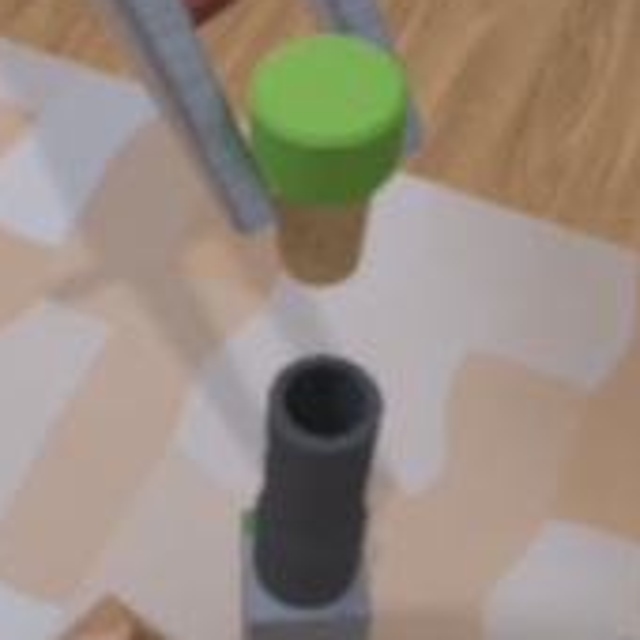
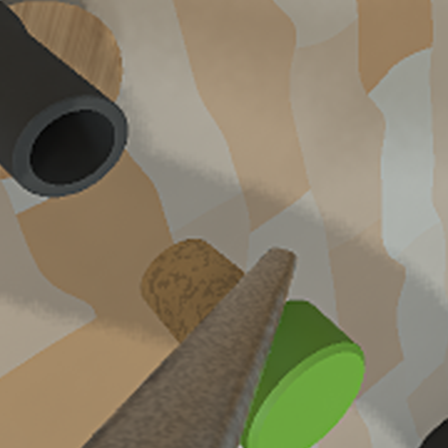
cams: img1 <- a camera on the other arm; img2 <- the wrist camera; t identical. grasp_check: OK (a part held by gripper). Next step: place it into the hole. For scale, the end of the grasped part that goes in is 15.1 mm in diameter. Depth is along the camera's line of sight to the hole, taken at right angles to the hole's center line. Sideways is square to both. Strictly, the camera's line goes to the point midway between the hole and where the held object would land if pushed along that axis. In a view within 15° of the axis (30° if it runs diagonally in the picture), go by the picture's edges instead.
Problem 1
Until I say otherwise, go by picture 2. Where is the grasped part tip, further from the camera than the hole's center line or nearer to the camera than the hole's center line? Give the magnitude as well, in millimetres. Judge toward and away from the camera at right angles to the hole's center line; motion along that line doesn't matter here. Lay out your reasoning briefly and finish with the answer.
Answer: Picture 2: leading end at (177, 272), hole at (73, 147)
Picture 1: leading end at (319, 254), hole at (325, 401)
Let g be the gap along the axis, d the offset away from picture 2's camera, and s the offset downward in picture 2
s ≈ 3.8 mm
In picture 2 it looks 25.9 mm out along the axis: 0.65 g + 0.76 d - 0.01 s = 25.9
In picture 1 it looks 22.8 mm out along the axis: 0.54 g - 0.84 d - 0.02 s = 22.8
Solving: g = 41.0 mm, d = -0.9 mm
Answer: Nearer, 0.9 mm
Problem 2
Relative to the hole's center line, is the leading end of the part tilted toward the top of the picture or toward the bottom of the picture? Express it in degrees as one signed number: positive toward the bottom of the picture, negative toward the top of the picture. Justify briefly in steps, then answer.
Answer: Leading end at (177, 272)
30 mm back along its center line: (288, 381)
If it were straight, that would be at (289, 374)
The difference has a component of 6.4 px toward the bottom of the picture
At about 7.21 px/mm, that's 6.4 / 7.21 = 0.9 mm
Its back end leans asin(0.9 / 30) = 2° that way, so its leading end points toward the top of the picture
Answer: -2
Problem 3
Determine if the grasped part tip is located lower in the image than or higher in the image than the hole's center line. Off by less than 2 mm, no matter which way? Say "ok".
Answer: Lower
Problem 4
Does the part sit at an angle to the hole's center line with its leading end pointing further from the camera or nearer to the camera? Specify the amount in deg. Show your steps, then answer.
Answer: Leading end at (177, 272)
30 mm back along its center line: (288, 381)
If it were straight, that would be at (289, 374)
The difference has a component of 3.8 px further from the camera
At about 3.53 px/mm, that's 3.8 / 3.53 = 1.1 mm
Its back end leans asin(1.1 / 30) = 2° that way, so its leading end points nearer to the camera
Answer: Nearer, 2 deg
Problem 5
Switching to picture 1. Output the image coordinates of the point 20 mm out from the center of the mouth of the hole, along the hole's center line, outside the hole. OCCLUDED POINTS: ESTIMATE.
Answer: (333, 338)
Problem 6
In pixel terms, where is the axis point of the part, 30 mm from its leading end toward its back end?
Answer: (326, 117)
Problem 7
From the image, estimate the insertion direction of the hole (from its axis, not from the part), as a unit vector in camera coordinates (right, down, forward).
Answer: [0.00, 0.58, 0.81]
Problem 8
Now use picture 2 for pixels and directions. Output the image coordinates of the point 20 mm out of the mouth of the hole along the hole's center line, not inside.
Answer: (131, 198)
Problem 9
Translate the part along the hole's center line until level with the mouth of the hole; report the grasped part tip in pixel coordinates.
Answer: (54, 159)
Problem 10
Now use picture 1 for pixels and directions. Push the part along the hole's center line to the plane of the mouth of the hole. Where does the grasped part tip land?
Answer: (305, 394)
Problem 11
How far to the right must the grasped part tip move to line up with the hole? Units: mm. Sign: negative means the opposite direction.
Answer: +3.8
